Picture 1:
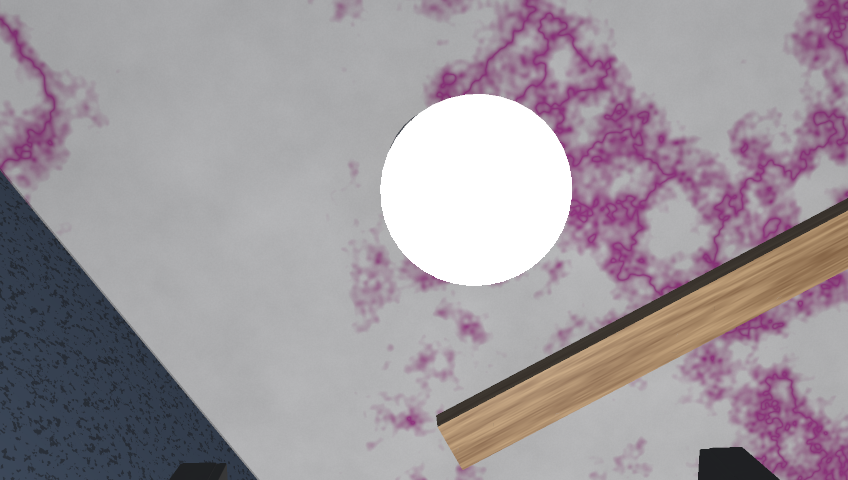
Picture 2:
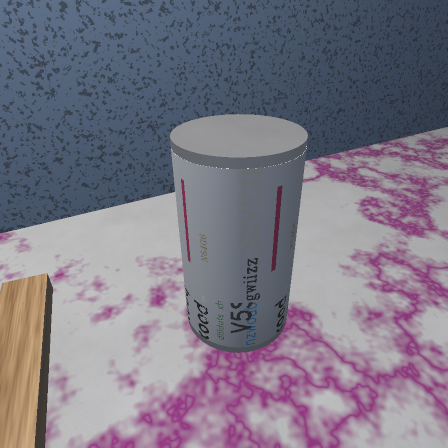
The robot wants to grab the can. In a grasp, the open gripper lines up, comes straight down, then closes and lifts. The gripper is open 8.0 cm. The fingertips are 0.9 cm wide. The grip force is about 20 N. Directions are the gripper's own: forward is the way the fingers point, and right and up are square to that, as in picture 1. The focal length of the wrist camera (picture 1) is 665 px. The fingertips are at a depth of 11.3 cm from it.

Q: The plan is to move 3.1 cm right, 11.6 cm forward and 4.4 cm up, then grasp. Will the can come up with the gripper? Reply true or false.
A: false

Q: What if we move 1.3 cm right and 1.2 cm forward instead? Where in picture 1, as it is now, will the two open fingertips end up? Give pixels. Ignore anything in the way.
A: (316, 450) and (737, 438)

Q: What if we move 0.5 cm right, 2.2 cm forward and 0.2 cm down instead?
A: (283, 436) and (676, 425)

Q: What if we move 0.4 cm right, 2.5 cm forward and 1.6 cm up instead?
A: (273, 346) and (666, 336)

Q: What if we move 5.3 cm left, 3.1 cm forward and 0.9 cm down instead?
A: (17, 456) and (393, 445)
